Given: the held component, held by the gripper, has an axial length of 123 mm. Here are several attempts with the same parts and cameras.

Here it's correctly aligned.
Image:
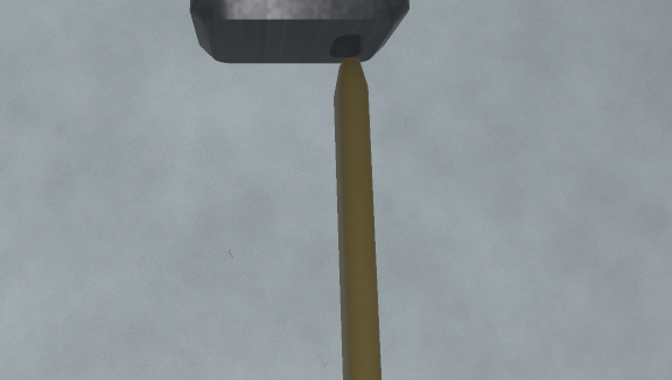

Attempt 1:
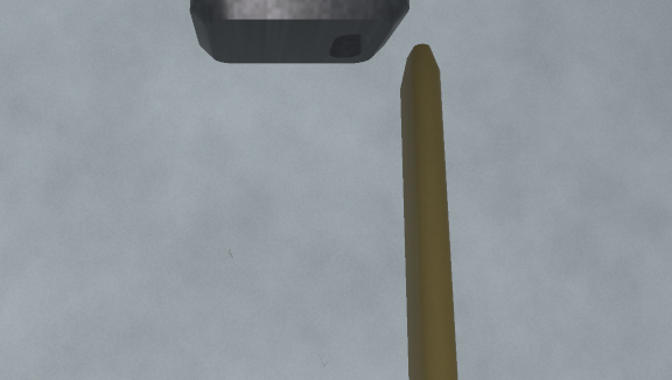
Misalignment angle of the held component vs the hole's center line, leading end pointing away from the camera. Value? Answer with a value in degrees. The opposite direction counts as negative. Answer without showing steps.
10

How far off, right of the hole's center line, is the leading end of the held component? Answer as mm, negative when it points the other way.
9.1

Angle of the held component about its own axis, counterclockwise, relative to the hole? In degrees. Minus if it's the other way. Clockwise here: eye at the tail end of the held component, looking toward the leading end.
0
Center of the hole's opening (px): (348, 46)
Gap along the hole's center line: 0.8 mm

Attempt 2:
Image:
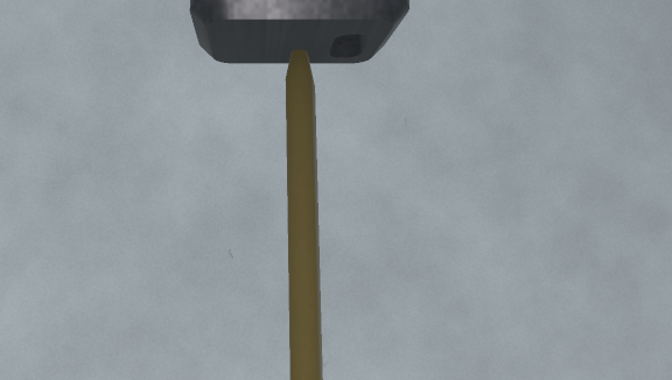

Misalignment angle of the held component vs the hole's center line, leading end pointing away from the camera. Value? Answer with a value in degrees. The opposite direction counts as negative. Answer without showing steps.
0

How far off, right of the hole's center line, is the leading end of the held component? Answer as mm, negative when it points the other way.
-6.6

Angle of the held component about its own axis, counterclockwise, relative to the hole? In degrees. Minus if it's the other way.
10
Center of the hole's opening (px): (348, 46)
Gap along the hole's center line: 0.2 mm

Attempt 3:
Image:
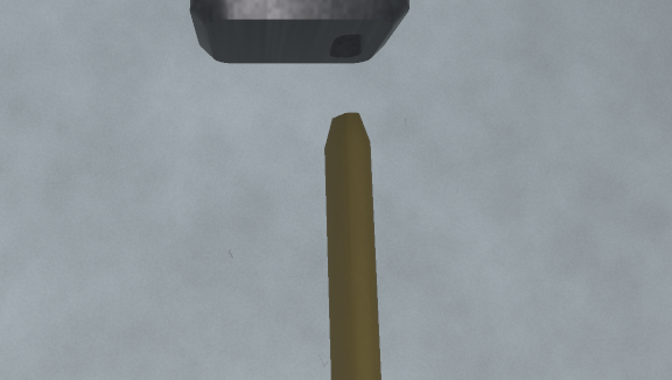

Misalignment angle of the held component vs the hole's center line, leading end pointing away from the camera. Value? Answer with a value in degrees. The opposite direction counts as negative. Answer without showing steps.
0

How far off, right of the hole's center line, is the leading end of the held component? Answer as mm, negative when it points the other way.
-0.7

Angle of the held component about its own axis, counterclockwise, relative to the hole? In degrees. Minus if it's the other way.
-18
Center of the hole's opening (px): (348, 46)
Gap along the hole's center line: 9.0 mm

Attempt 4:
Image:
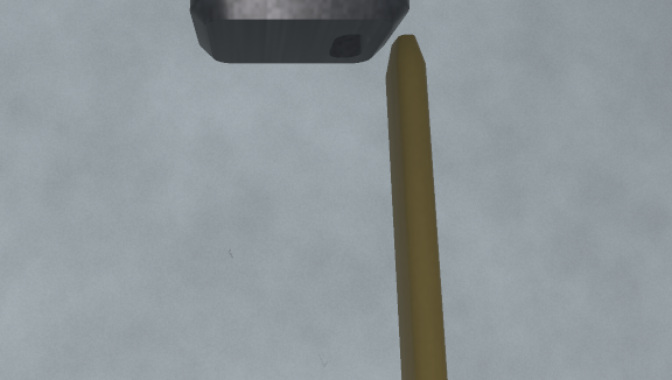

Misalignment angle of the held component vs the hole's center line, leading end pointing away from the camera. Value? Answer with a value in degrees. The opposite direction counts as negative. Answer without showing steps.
0

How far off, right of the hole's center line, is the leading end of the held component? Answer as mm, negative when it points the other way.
7.1

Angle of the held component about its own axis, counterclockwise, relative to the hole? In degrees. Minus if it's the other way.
0
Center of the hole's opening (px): (348, 46)
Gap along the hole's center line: 0.2 mm

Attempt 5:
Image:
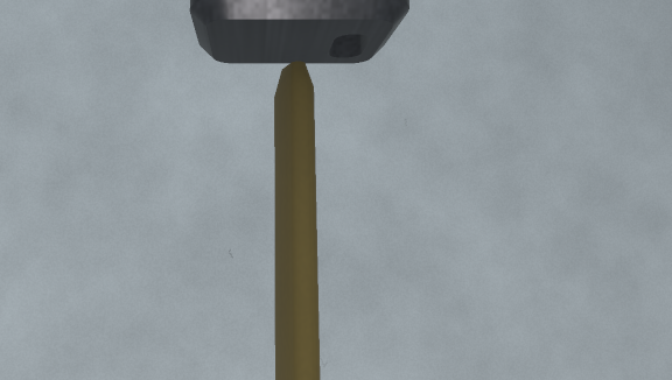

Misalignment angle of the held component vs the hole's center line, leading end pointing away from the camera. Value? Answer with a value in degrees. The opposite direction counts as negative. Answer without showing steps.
2

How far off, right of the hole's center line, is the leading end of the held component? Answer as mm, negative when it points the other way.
-7.8

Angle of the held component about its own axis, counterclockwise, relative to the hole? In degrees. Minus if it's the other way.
-20
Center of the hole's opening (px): (348, 46)
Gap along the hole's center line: 0.2 mm

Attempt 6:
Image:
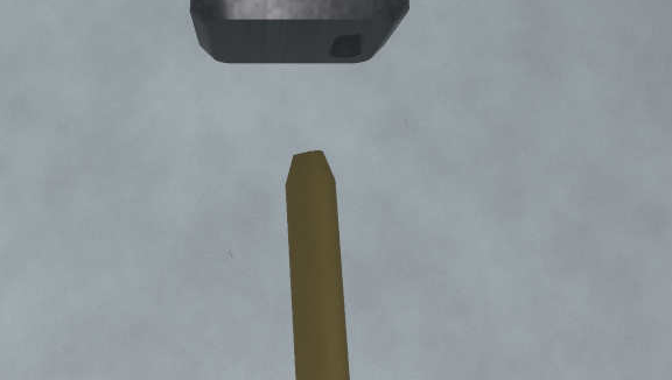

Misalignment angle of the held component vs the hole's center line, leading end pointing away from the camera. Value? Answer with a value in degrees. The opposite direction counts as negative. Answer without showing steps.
0

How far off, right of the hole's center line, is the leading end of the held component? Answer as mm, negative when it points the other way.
-5.9

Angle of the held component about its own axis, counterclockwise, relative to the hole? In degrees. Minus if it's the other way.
-30
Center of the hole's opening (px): (348, 46)
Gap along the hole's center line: 13.8 mm

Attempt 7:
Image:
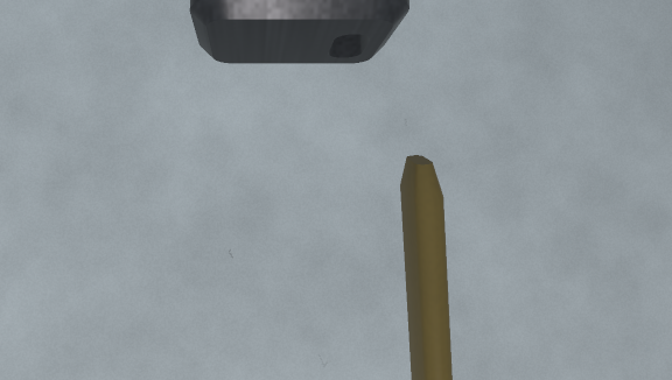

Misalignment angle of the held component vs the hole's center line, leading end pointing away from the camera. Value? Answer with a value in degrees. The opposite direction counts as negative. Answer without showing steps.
-20

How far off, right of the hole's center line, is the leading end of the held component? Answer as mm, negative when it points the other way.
8.3

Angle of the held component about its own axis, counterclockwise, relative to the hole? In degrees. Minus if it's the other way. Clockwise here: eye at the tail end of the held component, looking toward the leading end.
-1
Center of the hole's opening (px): (348, 46)
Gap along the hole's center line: 15.4 mm
